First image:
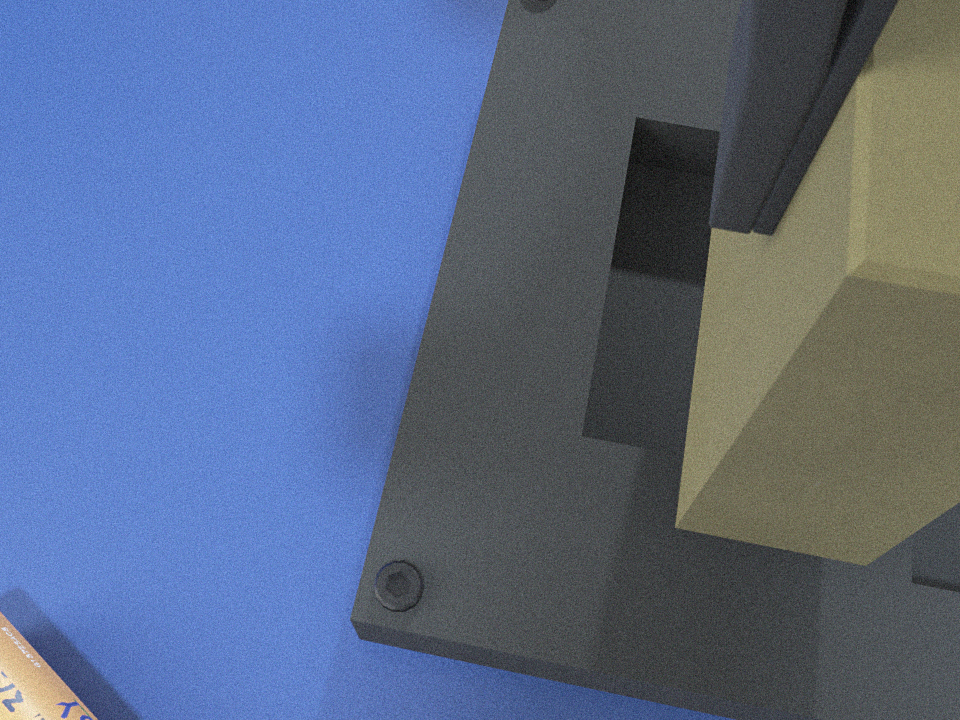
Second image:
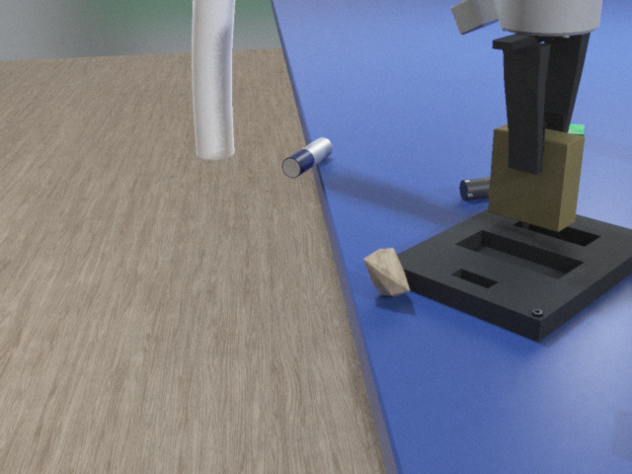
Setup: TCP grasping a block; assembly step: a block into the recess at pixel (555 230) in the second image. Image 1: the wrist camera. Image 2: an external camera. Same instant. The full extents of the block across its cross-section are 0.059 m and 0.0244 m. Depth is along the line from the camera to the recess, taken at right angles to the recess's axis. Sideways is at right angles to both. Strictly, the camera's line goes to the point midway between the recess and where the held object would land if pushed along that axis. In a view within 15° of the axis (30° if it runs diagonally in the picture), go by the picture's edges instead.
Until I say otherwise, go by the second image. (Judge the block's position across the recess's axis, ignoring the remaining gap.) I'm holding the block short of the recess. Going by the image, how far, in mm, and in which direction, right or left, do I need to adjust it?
19.3 mm, right
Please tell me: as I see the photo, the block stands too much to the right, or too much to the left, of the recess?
Too much to the left
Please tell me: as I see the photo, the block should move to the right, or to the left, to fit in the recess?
To the right
